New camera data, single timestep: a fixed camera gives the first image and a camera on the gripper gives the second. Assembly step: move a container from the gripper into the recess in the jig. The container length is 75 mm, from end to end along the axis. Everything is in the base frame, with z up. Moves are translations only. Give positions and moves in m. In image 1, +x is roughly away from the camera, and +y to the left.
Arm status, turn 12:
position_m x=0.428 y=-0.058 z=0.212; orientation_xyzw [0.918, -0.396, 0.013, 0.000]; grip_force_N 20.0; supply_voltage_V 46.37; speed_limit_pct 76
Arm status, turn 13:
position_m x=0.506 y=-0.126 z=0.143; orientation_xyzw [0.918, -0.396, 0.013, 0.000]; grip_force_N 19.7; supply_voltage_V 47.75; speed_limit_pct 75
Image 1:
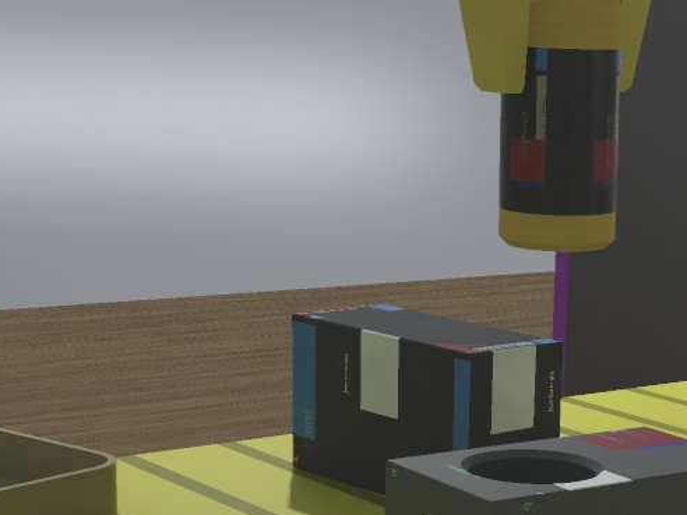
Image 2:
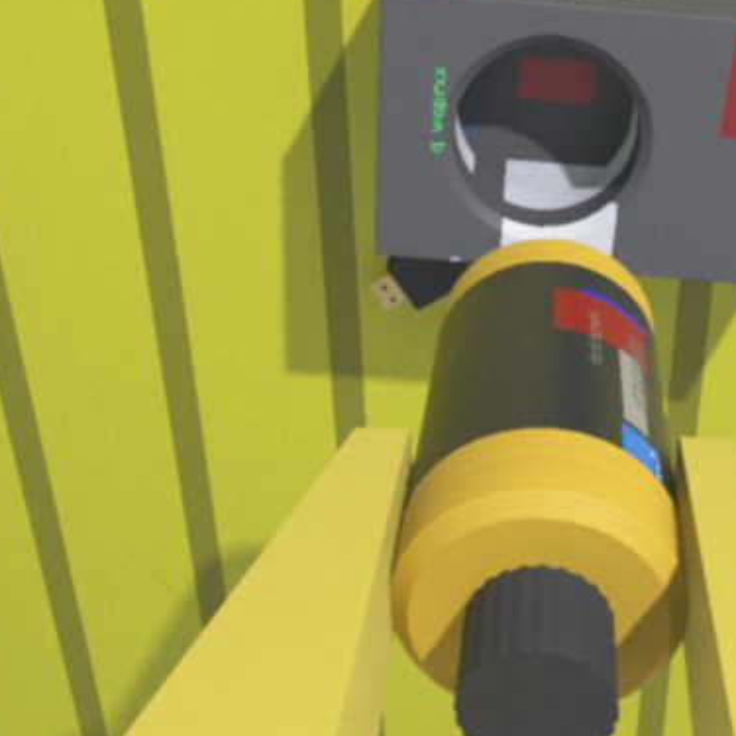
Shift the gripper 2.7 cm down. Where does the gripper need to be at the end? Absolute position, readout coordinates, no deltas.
x=0.506 y=-0.126 z=0.116
